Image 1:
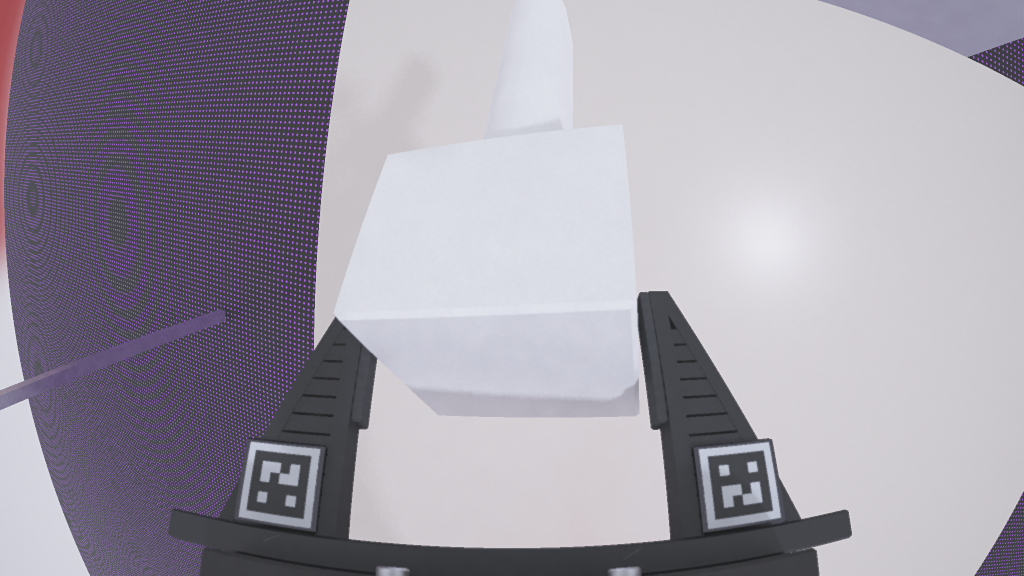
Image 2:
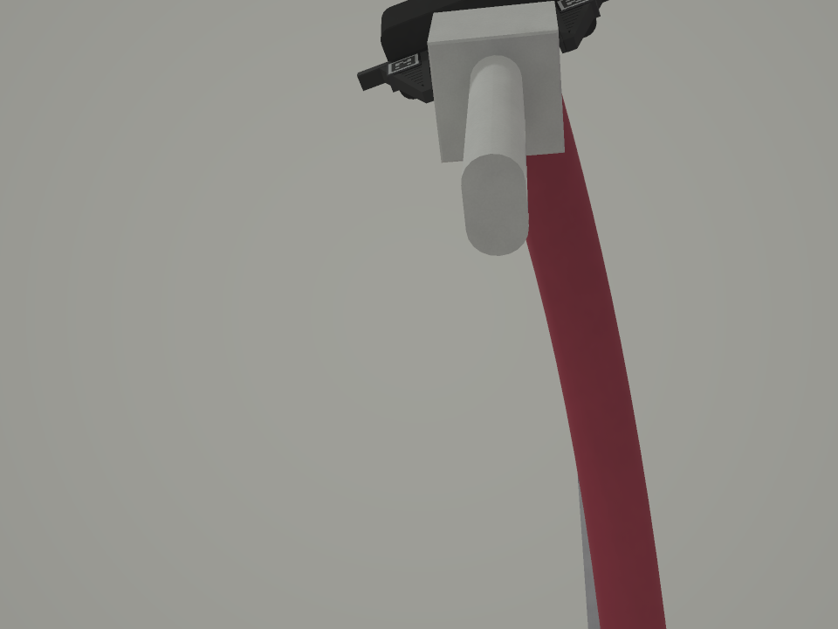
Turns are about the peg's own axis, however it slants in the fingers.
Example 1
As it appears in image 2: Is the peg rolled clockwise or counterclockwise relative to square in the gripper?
clockwise

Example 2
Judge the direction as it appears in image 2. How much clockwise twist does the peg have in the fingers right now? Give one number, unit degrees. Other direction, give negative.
14
